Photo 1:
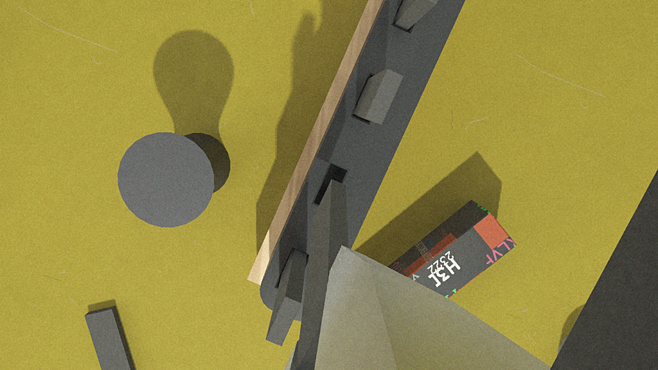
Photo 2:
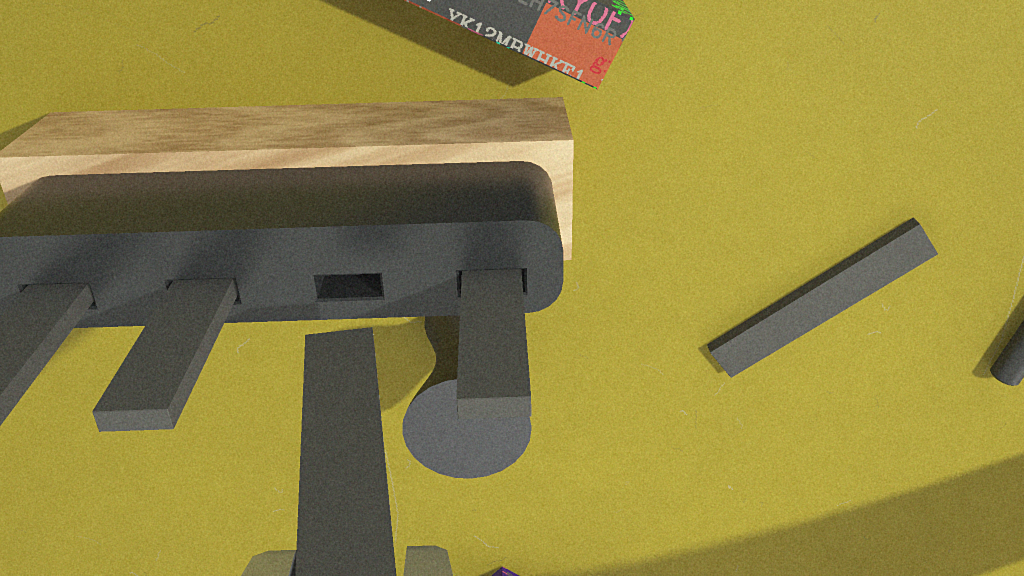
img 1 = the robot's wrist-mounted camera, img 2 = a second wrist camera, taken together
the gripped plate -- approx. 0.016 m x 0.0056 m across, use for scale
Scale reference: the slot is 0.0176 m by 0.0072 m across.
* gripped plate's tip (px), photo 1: [329, 201]
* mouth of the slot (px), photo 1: [330, 186]
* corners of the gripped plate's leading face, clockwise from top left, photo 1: [331, 178], [345, 185], [327, 223], [313, 217]
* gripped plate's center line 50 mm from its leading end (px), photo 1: [326, 262]
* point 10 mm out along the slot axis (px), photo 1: [330, 190]
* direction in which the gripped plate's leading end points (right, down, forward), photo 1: [0.02, -0.31, 0.95]
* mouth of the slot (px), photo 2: [348, 287]
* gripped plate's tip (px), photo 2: [340, 340]
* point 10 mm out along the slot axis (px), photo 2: [342, 307]
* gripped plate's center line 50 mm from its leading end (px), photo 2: [344, 473]
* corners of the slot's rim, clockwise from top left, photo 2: [313, 276], [379, 274], [382, 297], [316, 300]
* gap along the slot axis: 25 mm
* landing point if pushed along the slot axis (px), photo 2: [353, 287]
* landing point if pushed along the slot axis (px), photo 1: [328, 190]
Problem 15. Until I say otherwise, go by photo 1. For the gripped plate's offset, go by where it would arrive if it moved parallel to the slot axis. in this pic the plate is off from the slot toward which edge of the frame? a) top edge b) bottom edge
b
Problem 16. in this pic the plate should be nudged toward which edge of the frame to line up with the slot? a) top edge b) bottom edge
a
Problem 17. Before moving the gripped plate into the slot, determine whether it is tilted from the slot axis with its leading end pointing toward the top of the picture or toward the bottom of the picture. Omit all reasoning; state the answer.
up
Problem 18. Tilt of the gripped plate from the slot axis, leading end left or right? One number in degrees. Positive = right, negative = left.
1
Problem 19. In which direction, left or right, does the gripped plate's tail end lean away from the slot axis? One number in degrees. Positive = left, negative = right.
1
